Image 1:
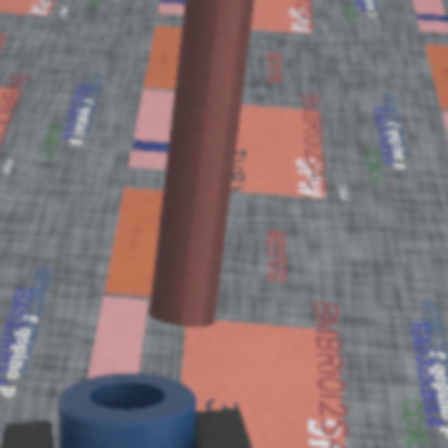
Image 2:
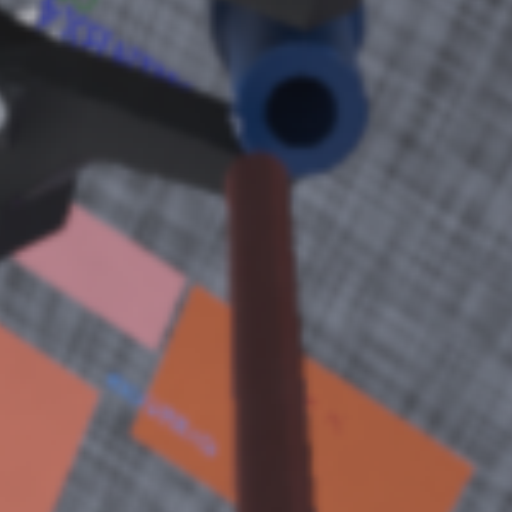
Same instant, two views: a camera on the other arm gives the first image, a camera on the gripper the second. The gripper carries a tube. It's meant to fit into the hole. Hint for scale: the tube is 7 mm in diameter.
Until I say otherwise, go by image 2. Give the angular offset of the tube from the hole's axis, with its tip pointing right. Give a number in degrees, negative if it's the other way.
+1

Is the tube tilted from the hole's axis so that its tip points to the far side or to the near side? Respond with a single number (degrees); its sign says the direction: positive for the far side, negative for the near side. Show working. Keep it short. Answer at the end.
Tip at x=258, y=181
50 mm back along its center line: x=271, y=437
If it were straight, that would be at x=274, y=378
The difference has a component of 60.8 px to the far side
At about 10.2 px/mm, that's 60.8 / 10.2 = 6.0 mm
Its tail end leans asin(6.0 / 50) = 7° that way, so its tip points to the near side
=> -7

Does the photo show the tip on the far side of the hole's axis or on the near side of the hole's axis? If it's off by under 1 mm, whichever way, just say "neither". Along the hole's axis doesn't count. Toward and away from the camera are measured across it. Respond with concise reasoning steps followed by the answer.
Image 2: tip at x=258, y=181, hole at x=301, y=112
Image 1: tip at x=181, y=317, hole at x=127, y=395
Let g be the gap along the axis, d the offset away from image 2's camera, and s the offset to the right in image 2
s ≈ -5.6 mm
In image 2 it looks 6.5 mm out along the axis: 0.31 g + 0.95 d + 0.04 s = 6.5
In image 1 it looks 7.9 mm out along the axis: 0.93 g + 0.14 d + 0.33 s = 7.9
Solving: g = 9.9 mm, d = 3.8 mm
=> Far side

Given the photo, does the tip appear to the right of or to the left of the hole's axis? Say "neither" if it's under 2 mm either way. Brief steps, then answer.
Tip at x=258, y=181, hole at x=301, y=112
Gap along the axis ≈ 9.9 mm
Pushed straight in, it lands at x=255, y=151
Its miss has a component of 49.9 px left
Scale that way ≈ 8.87 px/mm
Offset = 49.9 / 8.87 = 5.6 mm
=> Left
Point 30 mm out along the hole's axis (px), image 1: x=125, y=123
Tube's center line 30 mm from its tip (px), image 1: x=216, y=30
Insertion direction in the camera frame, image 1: [0.00, 0.99, 0.14]
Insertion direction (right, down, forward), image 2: [-0.07, -0.57, 0.82]
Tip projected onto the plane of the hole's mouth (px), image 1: x=181, y=407
